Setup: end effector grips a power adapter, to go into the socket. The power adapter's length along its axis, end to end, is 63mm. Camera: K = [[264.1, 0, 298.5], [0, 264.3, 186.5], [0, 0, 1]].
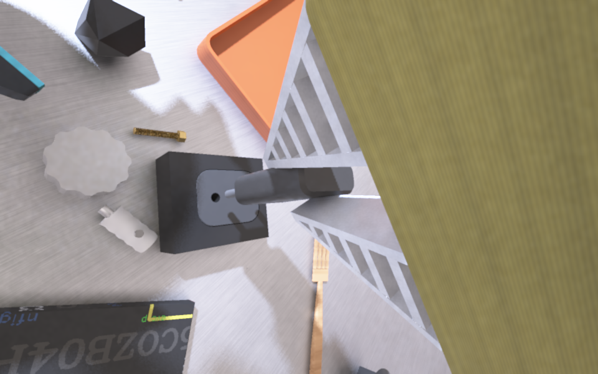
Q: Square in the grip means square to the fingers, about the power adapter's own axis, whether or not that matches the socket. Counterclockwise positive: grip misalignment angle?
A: -28°
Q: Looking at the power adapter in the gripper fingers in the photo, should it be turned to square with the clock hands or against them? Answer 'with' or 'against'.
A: against
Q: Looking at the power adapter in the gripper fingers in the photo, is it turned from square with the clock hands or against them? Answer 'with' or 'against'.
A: with
